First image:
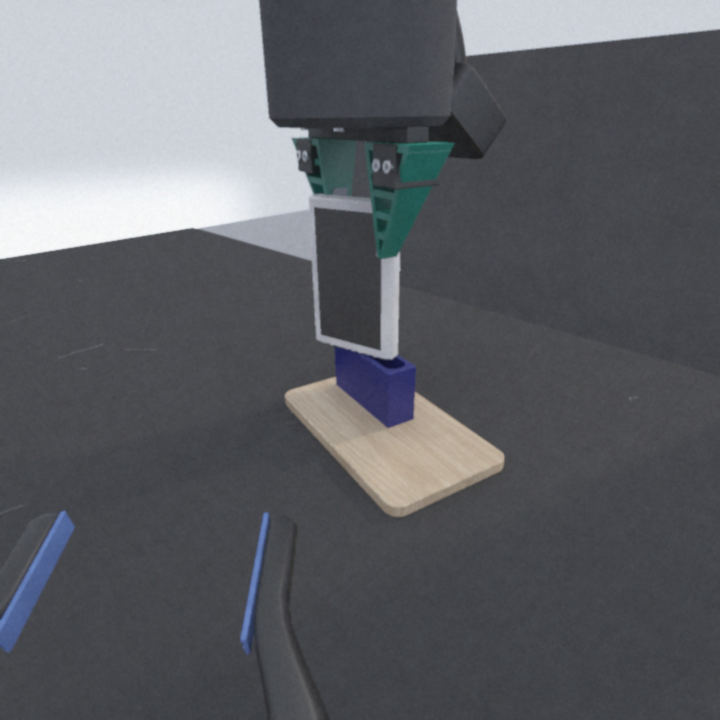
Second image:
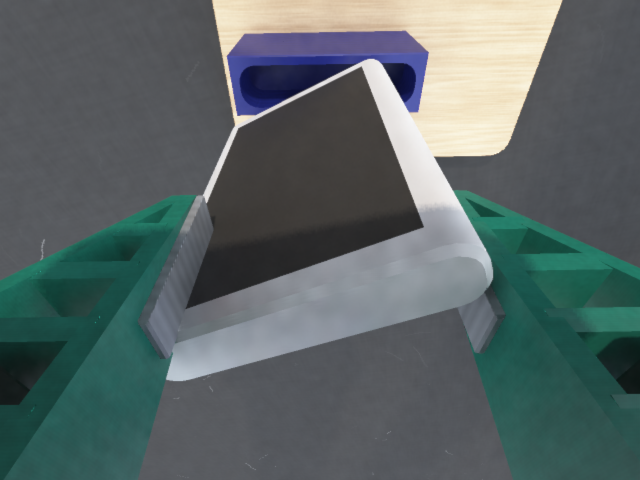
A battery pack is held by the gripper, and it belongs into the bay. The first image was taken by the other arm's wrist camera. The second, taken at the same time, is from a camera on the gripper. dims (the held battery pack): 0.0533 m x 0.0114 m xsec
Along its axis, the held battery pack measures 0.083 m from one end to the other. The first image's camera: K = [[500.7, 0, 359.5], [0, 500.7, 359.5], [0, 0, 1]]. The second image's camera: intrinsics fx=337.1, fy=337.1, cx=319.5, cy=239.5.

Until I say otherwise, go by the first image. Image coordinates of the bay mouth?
(372, 349)
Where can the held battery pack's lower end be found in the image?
(355, 347)
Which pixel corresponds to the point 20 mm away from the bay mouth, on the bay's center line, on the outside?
(372, 317)
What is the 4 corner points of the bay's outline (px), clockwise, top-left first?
(339, 336), (357, 332), (409, 365), (390, 370)
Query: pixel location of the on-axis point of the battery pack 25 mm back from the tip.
(354, 306)
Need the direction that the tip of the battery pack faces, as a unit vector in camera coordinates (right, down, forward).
[0.01, 0.90, 0.44]
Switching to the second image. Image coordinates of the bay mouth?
(327, 86)
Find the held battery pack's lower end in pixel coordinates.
(305, 110)
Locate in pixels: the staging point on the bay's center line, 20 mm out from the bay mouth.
(329, 109)
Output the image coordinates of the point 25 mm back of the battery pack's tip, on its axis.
(303, 144)
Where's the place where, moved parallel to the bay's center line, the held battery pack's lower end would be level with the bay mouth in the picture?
(305, 109)
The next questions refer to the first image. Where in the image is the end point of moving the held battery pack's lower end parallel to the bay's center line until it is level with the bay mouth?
(355, 348)
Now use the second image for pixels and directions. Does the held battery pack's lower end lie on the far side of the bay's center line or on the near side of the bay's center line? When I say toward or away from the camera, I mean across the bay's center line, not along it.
far side
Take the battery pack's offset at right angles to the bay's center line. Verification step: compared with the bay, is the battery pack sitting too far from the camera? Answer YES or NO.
YES
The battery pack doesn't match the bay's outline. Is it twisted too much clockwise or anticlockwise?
anticlockwise
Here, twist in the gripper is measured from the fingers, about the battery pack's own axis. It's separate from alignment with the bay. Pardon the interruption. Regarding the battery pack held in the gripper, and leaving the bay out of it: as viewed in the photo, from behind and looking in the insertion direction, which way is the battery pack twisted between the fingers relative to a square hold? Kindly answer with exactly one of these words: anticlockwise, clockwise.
anticlockwise
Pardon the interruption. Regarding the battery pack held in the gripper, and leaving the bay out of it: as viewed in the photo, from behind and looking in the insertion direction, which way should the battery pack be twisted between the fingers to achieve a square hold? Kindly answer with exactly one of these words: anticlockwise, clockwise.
clockwise
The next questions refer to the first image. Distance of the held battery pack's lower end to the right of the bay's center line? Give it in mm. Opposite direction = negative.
-9.6
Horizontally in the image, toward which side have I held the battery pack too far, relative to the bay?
The left.
